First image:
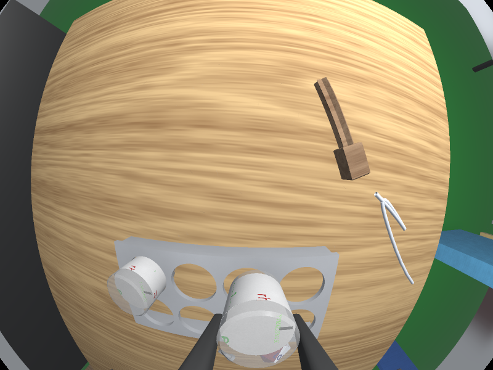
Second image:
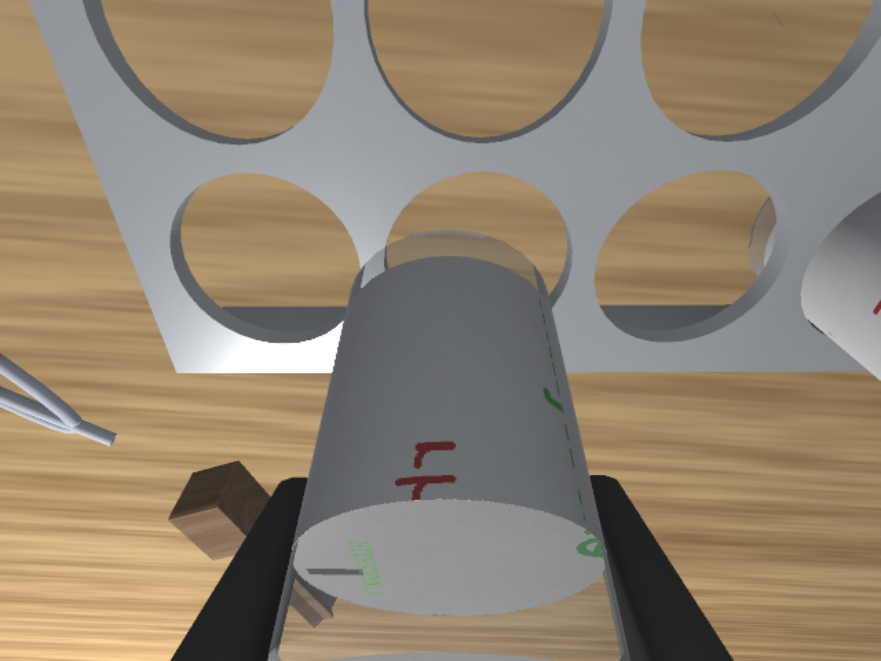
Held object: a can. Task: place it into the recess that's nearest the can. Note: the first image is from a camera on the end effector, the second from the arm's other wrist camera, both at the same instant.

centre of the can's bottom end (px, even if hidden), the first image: (255, 292)
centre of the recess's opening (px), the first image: (247, 288)
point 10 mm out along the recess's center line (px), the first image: (247, 294)
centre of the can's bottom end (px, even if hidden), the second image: (448, 308)
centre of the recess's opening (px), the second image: (477, 266)
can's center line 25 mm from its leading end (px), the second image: (448, 398)
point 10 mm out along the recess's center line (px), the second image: (480, 286)
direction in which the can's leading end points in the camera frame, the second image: [0.01, -0.70, 0.71]
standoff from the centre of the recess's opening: 12.2 mm
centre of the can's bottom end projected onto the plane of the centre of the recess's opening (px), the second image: (448, 282)
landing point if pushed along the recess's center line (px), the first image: (255, 284)
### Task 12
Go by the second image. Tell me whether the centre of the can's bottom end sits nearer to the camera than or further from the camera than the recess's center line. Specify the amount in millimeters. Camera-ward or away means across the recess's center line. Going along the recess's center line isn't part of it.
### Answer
3.7 mm further
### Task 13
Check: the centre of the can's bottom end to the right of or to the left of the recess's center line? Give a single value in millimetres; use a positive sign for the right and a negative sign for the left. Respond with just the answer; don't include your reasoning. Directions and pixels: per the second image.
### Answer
-7.4
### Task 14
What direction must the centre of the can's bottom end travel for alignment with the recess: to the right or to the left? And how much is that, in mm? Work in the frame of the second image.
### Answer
7.4 mm right
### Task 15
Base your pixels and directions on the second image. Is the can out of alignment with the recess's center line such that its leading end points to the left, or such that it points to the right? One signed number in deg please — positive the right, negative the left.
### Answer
+2
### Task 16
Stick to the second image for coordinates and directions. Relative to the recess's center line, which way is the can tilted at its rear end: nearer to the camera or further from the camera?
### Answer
further
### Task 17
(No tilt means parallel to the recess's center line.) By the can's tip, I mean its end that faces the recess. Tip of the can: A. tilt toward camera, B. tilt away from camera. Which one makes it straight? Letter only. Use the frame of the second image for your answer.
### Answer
B
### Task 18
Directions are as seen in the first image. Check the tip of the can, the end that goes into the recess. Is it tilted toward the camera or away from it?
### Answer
Away from it
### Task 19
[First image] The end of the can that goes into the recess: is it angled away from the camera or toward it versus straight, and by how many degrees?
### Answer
Away from the camera, 11°
